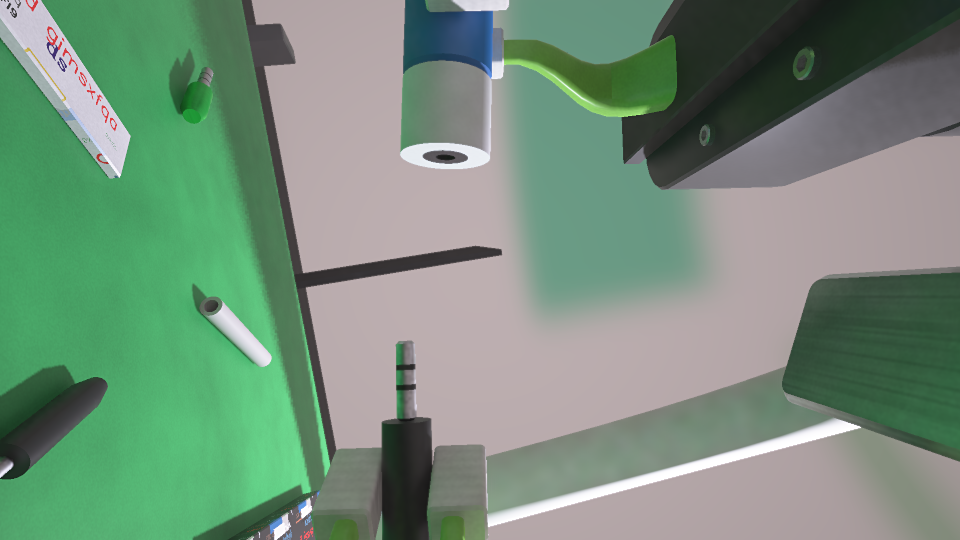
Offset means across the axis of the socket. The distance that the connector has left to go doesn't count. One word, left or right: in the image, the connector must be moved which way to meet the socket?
right

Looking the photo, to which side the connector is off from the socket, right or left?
Left

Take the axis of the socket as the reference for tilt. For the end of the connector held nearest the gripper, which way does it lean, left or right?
right

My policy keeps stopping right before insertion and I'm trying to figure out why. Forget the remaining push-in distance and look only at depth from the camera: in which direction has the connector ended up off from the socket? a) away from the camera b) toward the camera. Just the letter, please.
b

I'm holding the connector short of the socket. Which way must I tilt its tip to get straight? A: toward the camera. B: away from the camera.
A

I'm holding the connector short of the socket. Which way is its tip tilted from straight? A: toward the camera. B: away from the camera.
B
